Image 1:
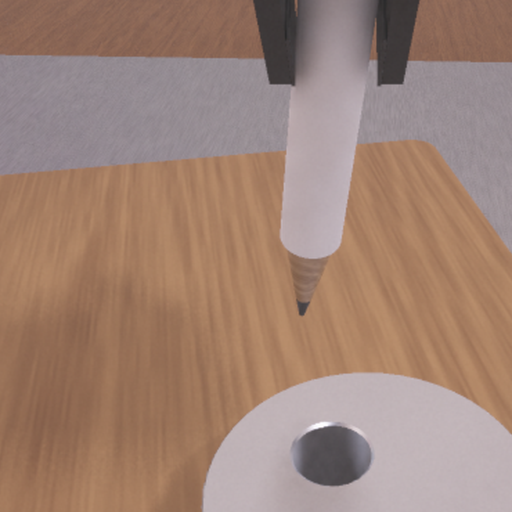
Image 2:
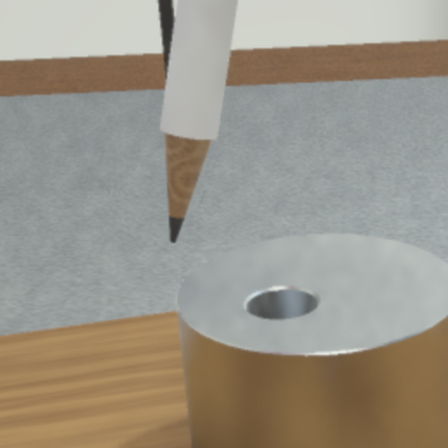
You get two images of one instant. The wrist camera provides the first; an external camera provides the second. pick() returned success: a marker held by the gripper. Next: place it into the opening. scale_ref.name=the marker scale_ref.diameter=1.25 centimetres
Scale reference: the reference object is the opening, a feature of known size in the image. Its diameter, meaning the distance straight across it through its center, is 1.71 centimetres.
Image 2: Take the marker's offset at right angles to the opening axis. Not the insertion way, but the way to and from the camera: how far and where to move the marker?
5.1 mm farther from the camera
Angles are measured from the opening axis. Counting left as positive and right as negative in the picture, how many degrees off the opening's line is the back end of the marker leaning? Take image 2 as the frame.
-13°
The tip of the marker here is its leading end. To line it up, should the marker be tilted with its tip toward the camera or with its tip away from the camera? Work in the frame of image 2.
Tilt it 5° with its tip away from the camera.
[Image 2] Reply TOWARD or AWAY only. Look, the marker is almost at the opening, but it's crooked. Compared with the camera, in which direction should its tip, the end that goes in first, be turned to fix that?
AWAY
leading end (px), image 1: (301, 313)
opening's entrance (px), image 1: (332, 452)
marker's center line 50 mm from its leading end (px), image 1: (322, 138)
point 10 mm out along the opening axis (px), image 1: (332, 419)
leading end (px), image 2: (172, 242)
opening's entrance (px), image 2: (281, 302)
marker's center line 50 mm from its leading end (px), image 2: (205, 16)
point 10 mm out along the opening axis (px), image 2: (279, 263)
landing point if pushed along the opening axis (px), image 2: (181, 320)
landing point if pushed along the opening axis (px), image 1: (303, 378)
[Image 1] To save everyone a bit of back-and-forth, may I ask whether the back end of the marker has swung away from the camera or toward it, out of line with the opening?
Toward
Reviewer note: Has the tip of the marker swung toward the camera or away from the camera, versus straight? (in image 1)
The tip has swung 13° away from the camera.
